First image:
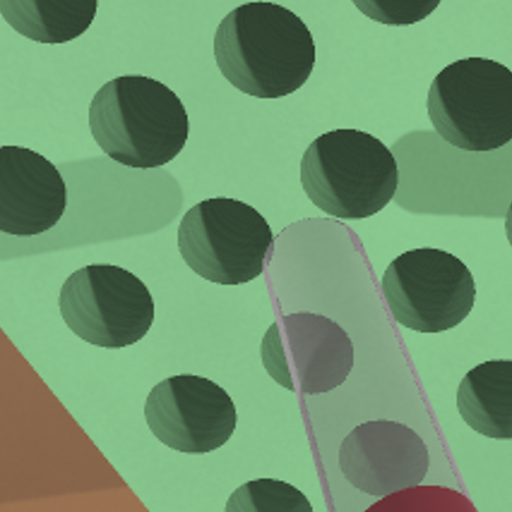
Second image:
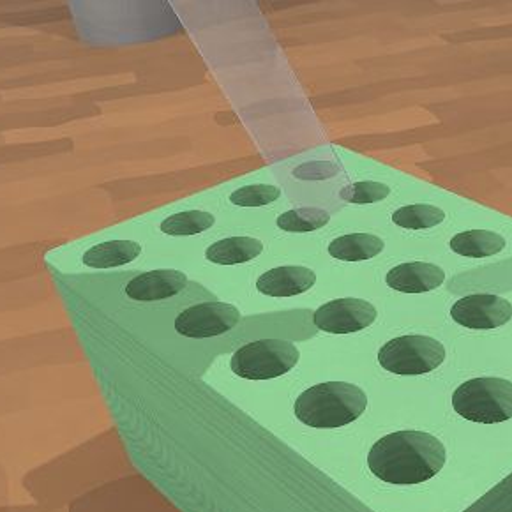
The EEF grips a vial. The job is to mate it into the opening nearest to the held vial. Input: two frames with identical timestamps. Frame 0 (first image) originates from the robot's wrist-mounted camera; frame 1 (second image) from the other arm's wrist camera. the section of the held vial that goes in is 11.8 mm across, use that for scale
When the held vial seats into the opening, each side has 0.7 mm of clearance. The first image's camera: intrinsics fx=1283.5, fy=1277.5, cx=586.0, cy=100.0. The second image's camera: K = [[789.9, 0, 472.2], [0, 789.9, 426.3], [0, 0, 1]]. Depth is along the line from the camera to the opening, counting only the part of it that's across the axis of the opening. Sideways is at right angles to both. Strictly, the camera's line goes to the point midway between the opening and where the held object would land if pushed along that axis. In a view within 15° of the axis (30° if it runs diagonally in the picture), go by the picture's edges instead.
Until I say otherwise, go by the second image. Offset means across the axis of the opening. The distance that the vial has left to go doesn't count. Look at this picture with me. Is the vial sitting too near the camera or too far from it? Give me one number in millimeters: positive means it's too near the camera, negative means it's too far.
-0.7 mm
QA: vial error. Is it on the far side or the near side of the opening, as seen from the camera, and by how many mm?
Far side, 0.7 mm
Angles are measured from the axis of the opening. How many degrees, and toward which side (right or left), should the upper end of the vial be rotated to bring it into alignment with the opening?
21° to the right
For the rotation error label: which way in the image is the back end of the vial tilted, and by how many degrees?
Left, 21°
